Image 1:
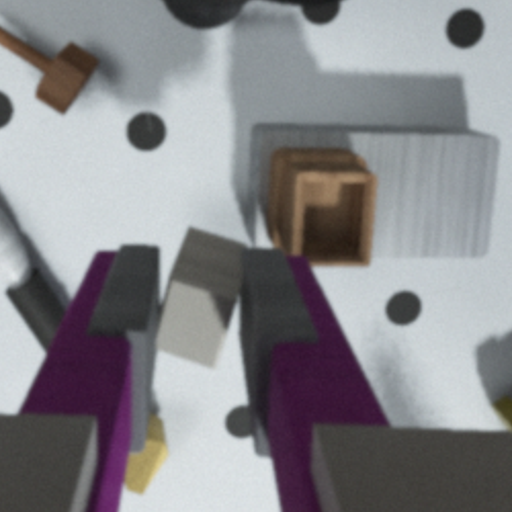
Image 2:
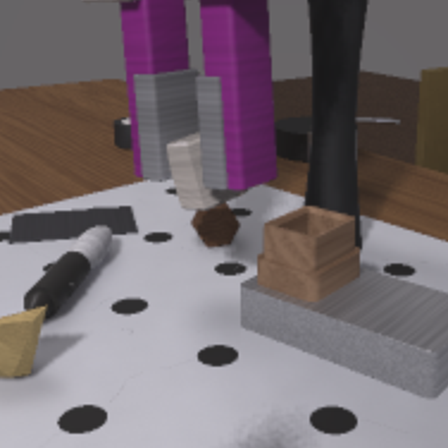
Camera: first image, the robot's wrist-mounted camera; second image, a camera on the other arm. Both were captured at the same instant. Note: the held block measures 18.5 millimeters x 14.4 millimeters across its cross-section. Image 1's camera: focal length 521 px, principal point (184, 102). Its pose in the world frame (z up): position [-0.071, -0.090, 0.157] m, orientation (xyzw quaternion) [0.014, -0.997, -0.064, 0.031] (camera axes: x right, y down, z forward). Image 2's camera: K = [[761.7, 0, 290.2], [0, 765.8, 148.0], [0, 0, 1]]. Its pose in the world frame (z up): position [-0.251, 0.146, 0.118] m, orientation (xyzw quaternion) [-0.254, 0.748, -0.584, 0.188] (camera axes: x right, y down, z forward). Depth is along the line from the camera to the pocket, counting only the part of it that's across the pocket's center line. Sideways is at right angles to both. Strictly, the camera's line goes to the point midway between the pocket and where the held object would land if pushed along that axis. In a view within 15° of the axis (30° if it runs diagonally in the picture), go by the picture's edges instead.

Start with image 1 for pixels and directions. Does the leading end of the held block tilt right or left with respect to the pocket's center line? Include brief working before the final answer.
Leading end at (209, 266)
20 mm back along its center line: (194, 316)
If it were straight, that would be at (219, 309)
The difference has a component of 25.5 px left
At about 4.85 px/mm, that's 25.5 / 4.85 = 5.3 mm
Its rear end leans asin(5.3 / 20) = 15° that way, so its leading end points right
So: right

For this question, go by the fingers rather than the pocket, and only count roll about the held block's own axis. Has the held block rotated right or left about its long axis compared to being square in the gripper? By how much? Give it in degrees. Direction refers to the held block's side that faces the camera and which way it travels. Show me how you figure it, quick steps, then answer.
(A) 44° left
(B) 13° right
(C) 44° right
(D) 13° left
Across its leading end, its midline runs from (184, 258) to (233, 274)
Square in the fingers, that would run from (183, 263) to (234, 269)
So it's rolled about 13° right
So: B

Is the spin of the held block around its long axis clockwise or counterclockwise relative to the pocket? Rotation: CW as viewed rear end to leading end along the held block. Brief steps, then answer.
Across its leading end, its midline runs from (184, 258) to (233, 274)
Matched to the pocket, that would run from (183, 263) to (234, 269)
So it's rolled about 12° clockwise
So: clockwise

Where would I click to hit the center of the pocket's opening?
(334, 220)

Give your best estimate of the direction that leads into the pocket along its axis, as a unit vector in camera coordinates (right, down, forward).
[-0.06, -0.13, 0.99]

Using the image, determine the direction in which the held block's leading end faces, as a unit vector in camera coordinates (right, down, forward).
[0.19, -0.22, 0.96]

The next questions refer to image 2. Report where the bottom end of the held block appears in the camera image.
(215, 201)

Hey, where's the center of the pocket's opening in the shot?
(310, 220)

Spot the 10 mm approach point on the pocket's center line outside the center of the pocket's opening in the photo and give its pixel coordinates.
(311, 191)

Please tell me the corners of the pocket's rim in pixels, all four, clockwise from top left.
(273, 223), (308, 208), (346, 218), (312, 234)

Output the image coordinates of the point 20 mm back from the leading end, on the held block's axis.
(200, 144)

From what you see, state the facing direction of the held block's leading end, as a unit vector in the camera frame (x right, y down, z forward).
[0.24, 0.95, 0.17]

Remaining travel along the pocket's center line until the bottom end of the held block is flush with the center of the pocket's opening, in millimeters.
2.7 mm

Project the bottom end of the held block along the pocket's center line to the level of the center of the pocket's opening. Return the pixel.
(215, 209)

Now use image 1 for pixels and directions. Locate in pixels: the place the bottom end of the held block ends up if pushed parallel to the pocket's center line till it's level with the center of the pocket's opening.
(207, 261)

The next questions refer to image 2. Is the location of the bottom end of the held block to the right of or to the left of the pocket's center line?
left

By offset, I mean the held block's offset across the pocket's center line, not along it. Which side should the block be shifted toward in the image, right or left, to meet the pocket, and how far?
Right, 31.2 mm
